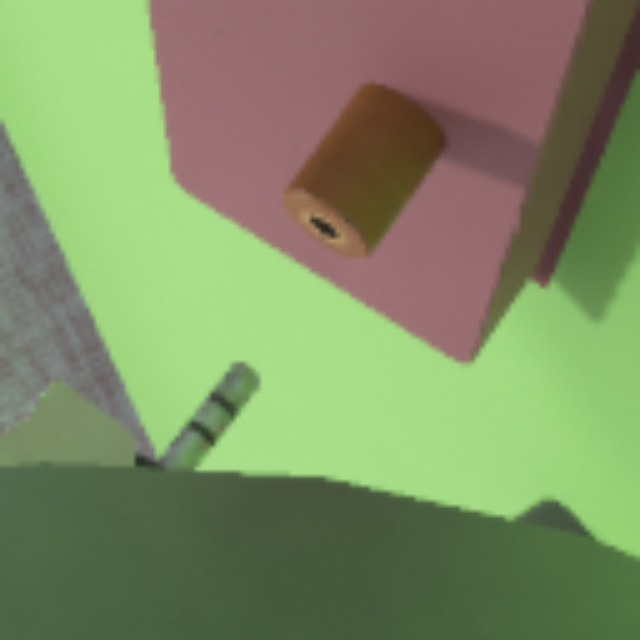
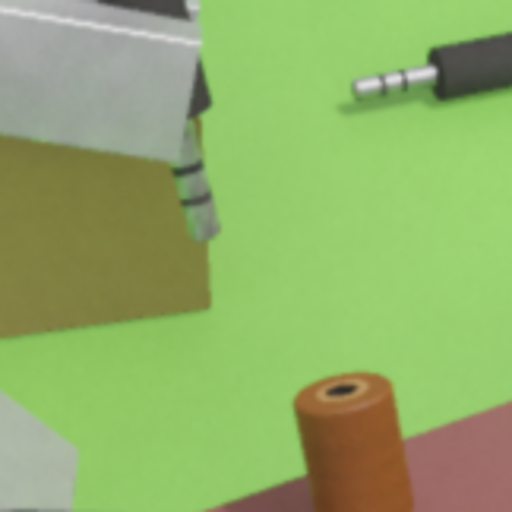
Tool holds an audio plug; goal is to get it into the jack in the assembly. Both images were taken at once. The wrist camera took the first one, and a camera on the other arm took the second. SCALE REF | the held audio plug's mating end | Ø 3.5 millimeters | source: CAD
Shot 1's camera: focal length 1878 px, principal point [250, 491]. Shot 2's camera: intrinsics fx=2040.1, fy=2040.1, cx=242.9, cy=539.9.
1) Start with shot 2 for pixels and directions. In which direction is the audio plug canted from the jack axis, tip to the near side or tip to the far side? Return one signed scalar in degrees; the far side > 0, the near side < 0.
3

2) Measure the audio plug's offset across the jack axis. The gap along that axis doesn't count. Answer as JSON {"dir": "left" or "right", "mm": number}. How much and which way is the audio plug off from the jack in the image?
{"dir": "left", "mm": 11.0}

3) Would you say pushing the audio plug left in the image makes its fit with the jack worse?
Yes

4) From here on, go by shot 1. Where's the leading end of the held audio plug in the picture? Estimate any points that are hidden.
[249, 370]

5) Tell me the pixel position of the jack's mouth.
[324, 227]

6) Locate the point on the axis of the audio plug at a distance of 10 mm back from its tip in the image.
[189, 448]

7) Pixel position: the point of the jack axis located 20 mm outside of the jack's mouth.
[217, 377]

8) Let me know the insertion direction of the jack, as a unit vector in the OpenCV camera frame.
[0.56, -0.81, 0.19]

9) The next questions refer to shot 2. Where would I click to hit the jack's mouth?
[341, 390]

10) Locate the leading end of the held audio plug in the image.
[207, 237]

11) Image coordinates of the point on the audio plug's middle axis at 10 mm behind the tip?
[182, 149]

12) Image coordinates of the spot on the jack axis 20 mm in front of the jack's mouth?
[308, 218]

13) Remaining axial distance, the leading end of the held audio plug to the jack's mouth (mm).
20.1 mm

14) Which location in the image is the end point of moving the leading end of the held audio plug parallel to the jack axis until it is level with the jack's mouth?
[244, 409]

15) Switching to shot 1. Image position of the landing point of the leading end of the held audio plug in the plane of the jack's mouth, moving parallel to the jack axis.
[362, 212]

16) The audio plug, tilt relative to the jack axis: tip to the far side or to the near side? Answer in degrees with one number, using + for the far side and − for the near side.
4
